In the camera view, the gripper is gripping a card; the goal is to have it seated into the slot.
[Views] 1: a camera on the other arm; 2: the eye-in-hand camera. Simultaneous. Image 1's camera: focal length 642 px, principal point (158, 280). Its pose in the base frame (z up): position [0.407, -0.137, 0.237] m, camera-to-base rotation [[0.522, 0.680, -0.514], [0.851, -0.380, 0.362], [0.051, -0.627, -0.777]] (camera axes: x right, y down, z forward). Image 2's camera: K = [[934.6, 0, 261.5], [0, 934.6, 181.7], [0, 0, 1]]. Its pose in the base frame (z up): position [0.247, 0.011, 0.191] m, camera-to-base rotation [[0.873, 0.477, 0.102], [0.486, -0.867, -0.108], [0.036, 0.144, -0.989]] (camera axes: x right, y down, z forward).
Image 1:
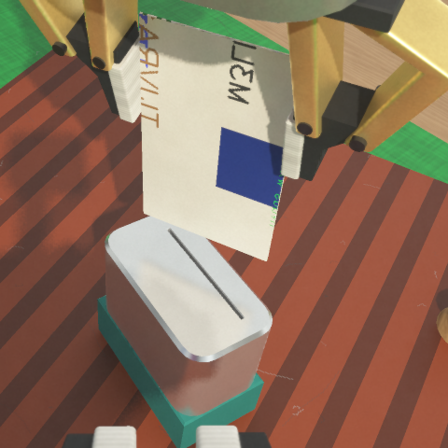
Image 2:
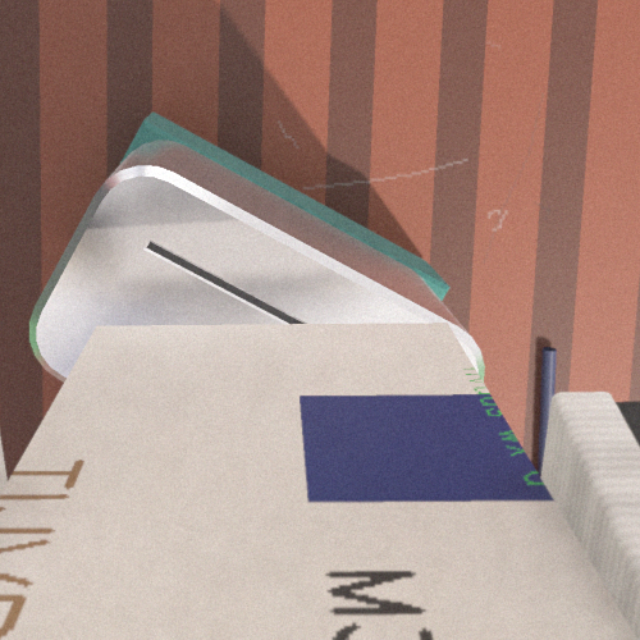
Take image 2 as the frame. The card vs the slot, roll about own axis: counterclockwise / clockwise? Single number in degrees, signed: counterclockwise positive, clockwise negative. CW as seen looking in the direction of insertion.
30

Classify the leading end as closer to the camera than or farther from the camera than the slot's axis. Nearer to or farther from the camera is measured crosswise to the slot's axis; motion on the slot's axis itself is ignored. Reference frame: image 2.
closer

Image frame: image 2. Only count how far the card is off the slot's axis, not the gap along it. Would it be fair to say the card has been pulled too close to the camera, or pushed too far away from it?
pulled

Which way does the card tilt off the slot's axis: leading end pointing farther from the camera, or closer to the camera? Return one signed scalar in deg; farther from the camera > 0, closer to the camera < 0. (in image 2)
-1

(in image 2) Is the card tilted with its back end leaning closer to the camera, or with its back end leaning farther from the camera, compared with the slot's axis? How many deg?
1° farther

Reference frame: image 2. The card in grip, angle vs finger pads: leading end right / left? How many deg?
0°

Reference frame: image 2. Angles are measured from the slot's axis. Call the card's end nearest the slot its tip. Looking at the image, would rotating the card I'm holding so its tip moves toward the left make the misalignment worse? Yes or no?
No

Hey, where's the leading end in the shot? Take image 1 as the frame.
(203, 236)

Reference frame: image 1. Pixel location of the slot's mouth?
(203, 271)

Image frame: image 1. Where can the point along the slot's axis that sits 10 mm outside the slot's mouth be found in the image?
(206, 254)

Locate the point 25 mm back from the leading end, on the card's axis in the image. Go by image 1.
(207, 189)

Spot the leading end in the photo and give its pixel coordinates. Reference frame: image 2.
(271, 326)

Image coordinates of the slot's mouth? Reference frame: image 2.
(288, 319)

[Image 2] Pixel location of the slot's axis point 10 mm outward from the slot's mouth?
(292, 337)

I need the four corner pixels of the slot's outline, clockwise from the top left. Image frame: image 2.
(155, 244), (420, 386), (417, 392), (151, 251)

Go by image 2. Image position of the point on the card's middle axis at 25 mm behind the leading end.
(272, 389)

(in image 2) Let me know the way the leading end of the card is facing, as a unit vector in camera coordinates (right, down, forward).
[0.01, -0.17, 0.99]

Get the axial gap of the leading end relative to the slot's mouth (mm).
15.6

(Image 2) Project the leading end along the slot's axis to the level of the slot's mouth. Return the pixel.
(267, 299)

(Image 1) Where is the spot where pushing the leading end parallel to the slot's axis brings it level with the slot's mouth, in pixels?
(199, 261)
